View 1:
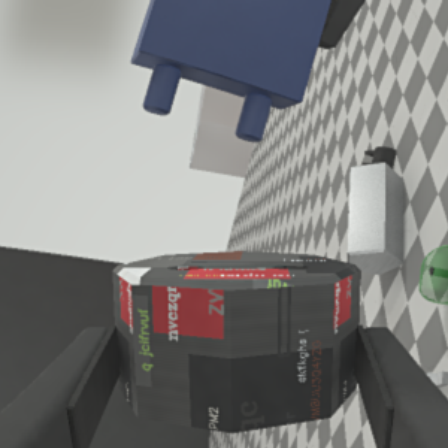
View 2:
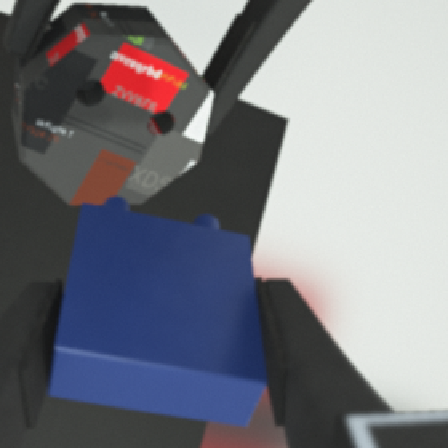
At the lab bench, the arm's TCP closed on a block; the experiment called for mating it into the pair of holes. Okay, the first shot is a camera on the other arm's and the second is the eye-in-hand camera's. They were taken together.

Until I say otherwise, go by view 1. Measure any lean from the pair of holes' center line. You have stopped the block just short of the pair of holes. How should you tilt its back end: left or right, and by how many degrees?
Left, 15°

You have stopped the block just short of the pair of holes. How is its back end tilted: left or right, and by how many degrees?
Right, 15°

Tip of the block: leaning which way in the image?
Left

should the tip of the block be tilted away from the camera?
yes

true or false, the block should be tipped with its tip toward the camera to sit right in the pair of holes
false

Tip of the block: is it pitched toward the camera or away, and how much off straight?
Toward, 6°

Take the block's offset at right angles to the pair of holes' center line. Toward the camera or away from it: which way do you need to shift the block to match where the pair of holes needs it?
Toward

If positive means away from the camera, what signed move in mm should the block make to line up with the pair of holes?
-10.7 mm

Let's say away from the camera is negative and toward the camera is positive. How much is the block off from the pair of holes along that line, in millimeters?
-10.7 mm

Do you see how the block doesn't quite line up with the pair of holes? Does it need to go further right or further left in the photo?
It needs to go further right.

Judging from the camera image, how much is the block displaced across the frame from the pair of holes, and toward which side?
7.3 mm toward the left
